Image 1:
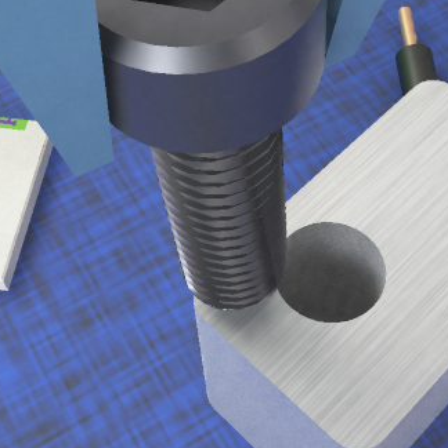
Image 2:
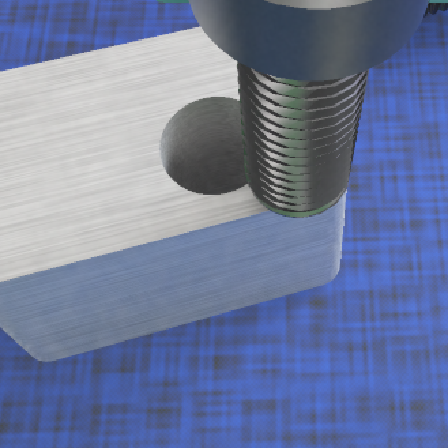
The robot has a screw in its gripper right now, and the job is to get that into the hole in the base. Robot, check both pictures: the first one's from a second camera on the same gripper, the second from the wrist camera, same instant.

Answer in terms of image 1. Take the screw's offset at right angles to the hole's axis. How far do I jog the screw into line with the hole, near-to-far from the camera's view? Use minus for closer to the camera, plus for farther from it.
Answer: +2.4 mm
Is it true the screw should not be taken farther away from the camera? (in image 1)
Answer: No
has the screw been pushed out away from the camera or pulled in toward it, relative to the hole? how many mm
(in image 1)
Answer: pulled in toward the camera, 2.4 mm
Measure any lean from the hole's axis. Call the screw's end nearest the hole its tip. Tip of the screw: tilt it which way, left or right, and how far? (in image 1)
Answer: 2° to the left
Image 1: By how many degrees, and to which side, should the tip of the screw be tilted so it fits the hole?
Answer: 2° to the left
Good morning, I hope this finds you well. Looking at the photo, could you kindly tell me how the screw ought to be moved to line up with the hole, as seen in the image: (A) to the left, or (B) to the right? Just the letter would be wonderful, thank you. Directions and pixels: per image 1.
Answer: B
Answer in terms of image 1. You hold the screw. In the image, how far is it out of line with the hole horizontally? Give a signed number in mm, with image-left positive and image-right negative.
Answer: +17.9 mm
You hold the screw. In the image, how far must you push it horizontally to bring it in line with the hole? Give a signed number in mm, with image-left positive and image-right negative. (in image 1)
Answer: -17.9 mm
